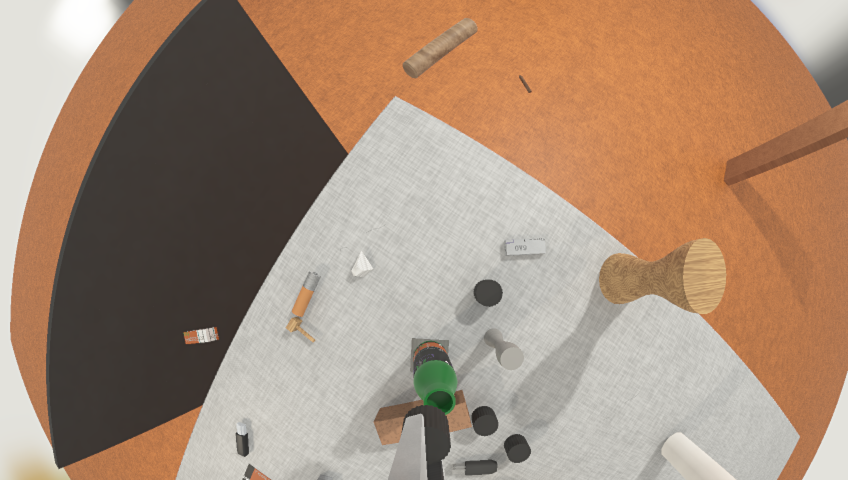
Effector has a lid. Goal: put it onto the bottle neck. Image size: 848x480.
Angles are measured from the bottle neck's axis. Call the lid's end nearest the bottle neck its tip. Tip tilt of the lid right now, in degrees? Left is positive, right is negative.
-3°
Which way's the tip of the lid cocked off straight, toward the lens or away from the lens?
Toward
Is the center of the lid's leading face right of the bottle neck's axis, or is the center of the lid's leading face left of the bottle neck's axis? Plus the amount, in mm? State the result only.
left, 10.4 mm
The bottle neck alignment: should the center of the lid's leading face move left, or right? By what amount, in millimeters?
right, 10.4 mm
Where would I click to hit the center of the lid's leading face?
(425, 423)
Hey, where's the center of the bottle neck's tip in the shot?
(439, 402)
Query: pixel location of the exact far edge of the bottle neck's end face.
(441, 416)
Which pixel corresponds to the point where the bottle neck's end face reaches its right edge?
(455, 400)
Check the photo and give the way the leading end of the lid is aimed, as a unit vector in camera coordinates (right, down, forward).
[0.01, 0.03, 1.00]
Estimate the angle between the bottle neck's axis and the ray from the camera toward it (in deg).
24°
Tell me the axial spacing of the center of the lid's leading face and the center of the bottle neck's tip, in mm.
25.0 mm
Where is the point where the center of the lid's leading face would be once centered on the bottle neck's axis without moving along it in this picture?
(443, 418)
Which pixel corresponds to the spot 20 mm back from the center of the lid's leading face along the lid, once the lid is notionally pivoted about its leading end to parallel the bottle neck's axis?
(427, 440)
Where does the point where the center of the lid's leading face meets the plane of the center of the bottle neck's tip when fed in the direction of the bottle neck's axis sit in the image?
(424, 407)
